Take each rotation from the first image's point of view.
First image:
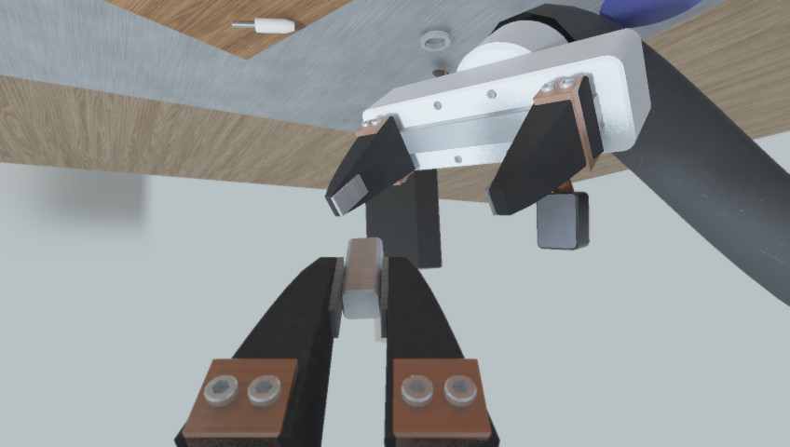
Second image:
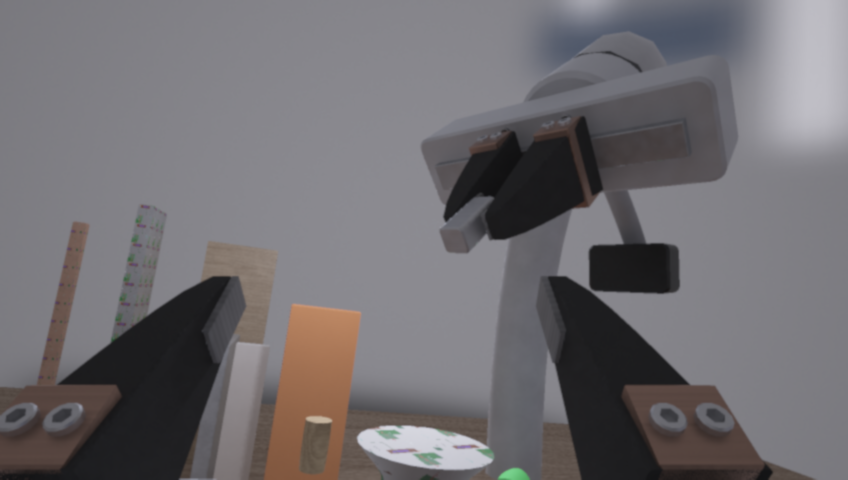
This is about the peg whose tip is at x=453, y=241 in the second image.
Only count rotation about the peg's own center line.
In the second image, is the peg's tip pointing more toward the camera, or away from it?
Toward

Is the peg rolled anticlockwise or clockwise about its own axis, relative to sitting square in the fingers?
Anticlockwise
